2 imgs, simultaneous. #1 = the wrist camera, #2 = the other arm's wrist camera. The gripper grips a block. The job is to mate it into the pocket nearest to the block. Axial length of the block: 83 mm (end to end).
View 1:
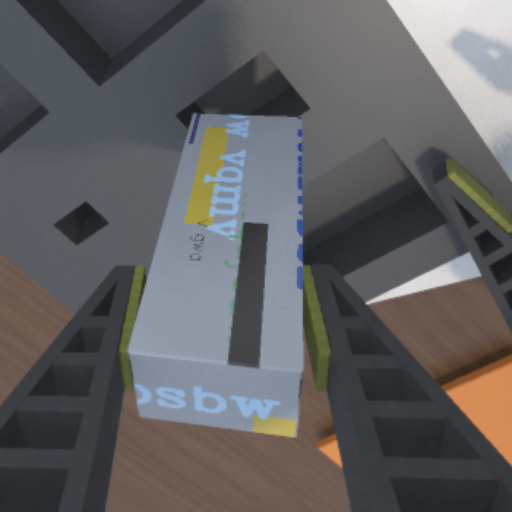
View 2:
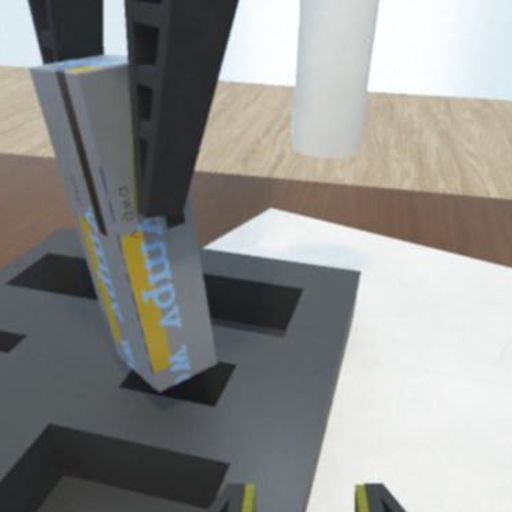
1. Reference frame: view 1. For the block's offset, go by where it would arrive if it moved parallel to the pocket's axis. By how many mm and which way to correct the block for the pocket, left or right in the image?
0.8 mm left
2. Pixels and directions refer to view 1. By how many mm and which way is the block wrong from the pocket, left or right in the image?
0.8 mm right
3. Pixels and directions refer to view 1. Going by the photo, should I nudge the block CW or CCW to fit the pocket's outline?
Nudge it 37° CCW.
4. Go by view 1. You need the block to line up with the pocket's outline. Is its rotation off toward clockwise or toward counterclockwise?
It's off toward clockwise.
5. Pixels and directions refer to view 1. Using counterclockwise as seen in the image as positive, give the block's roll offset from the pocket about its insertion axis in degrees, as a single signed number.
-37
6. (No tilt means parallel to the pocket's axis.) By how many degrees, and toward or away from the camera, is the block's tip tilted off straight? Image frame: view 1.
4 degrees, toward the camera.
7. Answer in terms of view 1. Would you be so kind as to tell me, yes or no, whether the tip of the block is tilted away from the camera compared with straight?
No
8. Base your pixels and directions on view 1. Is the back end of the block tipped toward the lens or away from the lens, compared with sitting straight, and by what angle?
Away from the lens, 4°
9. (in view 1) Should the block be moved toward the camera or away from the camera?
toward the camera
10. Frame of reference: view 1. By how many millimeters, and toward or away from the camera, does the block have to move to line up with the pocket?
5.8 mm toward the camera.
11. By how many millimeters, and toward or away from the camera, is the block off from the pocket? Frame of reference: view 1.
5.8 mm away from the camera.
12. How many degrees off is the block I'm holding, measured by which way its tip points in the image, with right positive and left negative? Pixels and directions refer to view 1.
6°
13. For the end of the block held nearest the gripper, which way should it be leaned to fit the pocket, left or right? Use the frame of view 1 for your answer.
right
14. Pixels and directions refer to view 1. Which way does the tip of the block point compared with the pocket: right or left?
Right
